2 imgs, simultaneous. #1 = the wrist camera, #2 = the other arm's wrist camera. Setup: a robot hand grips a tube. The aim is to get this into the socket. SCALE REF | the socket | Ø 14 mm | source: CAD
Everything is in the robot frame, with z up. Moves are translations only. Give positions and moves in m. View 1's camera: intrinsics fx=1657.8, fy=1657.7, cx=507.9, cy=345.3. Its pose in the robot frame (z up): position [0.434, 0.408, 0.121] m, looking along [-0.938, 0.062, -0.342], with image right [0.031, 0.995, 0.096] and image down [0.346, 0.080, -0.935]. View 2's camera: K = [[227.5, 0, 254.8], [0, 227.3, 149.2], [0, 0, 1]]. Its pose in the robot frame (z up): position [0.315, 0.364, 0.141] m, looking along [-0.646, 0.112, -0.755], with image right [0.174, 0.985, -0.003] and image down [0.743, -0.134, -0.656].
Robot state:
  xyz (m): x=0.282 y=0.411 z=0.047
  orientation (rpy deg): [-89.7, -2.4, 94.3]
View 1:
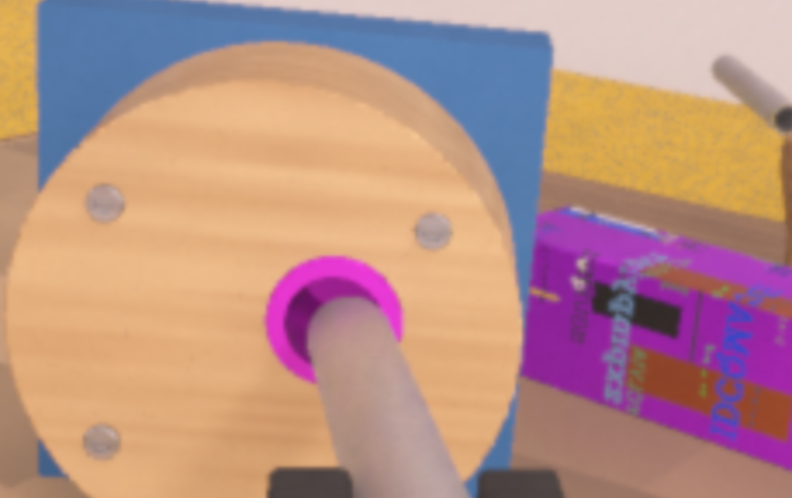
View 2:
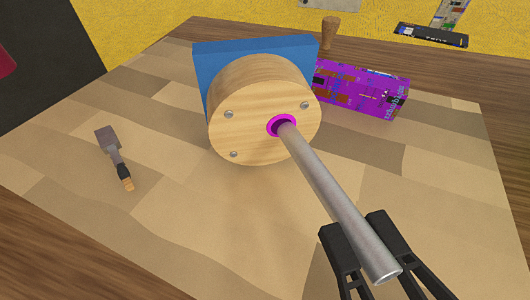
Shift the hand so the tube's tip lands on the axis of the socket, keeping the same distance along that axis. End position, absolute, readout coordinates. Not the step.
x=0.282 y=0.409 z=0.048
